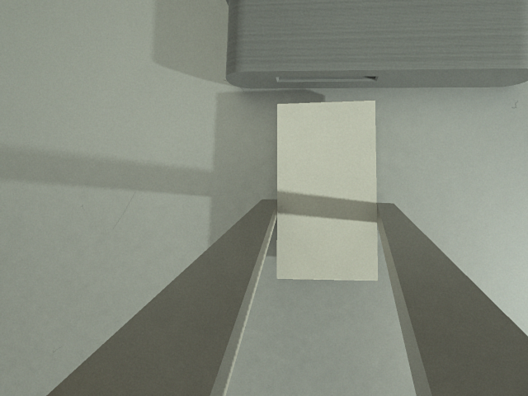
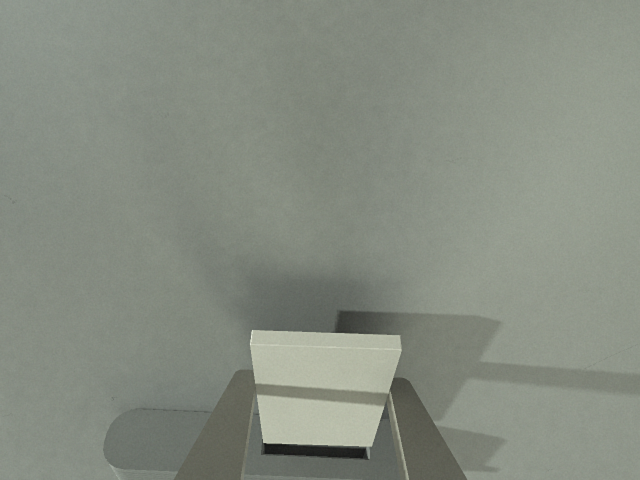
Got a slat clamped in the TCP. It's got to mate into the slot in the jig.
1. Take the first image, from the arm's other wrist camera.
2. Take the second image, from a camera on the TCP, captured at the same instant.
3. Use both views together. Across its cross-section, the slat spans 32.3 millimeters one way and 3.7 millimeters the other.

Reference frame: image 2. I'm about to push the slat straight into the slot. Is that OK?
Yes. It's lined up and straight, so guide it straight in.
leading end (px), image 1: (325, 103)
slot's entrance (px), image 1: (326, 79)
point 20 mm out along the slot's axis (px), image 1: (324, 137)
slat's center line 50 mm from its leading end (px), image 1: (326, 252)
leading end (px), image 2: (317, 438)
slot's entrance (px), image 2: (315, 448)
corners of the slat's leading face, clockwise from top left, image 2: (264, 431), (371, 434), (371, 446), (263, 443)
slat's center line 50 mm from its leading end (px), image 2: (324, 358)
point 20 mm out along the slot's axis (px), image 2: (320, 422)
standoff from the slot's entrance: 8.3 mm
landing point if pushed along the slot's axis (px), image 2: (315, 449)
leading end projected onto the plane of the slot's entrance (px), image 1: (326, 79)
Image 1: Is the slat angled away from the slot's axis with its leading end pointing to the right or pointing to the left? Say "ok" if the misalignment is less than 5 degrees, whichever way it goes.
ok
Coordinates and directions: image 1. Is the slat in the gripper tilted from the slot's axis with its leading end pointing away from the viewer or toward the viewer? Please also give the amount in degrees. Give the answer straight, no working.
away, 1 degree
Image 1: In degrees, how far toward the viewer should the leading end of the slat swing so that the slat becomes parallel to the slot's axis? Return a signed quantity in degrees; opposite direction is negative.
+1
